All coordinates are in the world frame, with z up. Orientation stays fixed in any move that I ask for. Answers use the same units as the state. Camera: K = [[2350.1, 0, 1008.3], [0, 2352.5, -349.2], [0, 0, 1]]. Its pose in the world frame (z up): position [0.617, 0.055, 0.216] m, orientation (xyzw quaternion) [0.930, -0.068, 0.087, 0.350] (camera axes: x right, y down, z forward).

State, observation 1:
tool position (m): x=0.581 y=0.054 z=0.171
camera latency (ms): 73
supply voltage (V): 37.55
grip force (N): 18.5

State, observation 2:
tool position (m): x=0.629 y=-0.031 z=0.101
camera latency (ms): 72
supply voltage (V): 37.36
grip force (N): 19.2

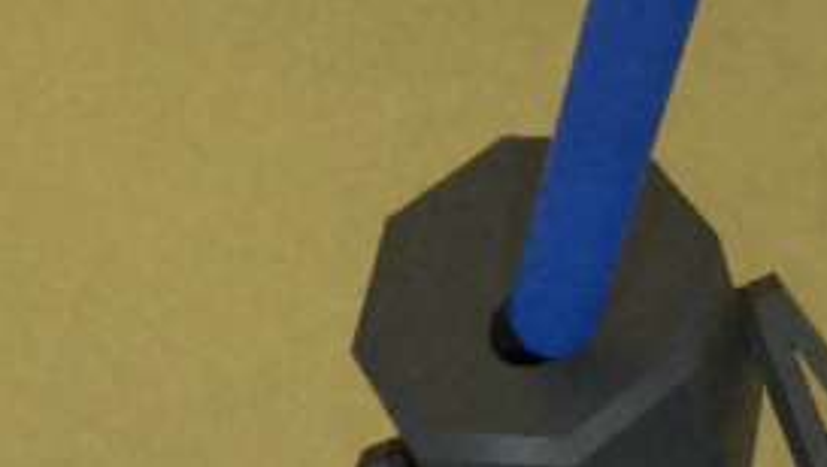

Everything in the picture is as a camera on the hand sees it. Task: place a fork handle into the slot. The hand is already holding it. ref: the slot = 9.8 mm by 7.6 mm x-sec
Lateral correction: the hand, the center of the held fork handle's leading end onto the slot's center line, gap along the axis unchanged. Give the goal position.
x=0.629 y=-0.031 z=0.099
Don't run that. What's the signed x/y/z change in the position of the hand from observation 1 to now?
x=0.048 y=-0.085 z=-0.070
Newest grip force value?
19.2 N
